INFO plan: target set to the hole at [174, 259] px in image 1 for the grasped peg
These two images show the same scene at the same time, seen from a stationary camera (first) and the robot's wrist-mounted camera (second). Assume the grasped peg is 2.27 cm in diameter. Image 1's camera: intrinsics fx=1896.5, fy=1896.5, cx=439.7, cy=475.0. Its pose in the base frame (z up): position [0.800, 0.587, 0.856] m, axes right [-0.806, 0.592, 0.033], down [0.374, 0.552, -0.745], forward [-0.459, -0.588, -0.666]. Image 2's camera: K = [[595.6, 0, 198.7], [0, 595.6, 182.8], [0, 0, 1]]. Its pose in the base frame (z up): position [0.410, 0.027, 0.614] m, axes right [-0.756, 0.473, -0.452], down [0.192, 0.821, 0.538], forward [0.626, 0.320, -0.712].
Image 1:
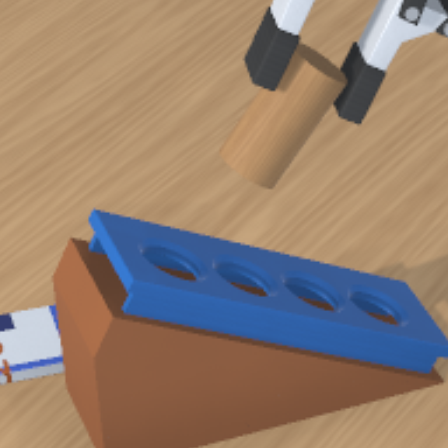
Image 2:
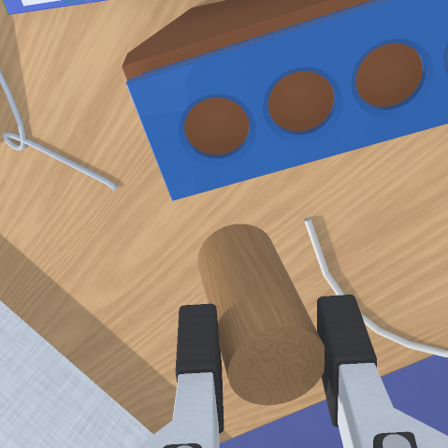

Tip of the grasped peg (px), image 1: (246, 167)
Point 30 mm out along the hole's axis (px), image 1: (207, 189)
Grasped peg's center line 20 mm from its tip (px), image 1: (279, 121)
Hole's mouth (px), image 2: (217, 131)
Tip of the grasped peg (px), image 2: (236, 257)
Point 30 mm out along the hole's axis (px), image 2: (218, 169)
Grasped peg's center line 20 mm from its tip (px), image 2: (252, 299)
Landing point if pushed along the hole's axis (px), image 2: (229, 178)
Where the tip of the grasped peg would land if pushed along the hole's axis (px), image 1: (188, 288)
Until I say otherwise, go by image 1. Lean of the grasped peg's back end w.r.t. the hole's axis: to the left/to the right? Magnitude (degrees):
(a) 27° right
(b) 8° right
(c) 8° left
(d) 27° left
b
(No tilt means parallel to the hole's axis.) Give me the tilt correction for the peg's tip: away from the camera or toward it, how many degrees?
Away from the camera, 4°
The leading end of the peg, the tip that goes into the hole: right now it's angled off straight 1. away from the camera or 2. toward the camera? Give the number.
2
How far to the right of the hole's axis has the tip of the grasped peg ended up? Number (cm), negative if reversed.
0.9
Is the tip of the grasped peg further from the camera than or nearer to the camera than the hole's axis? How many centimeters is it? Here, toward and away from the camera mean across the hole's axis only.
1.7 cm nearer
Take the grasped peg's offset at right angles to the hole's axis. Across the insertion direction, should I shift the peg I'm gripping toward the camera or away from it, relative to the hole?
I should shift it away from the camera.
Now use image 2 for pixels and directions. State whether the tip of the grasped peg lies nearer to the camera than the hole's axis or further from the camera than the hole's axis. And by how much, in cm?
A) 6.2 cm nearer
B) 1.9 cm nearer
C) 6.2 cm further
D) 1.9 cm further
D
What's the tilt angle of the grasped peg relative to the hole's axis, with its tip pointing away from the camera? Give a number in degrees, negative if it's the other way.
1
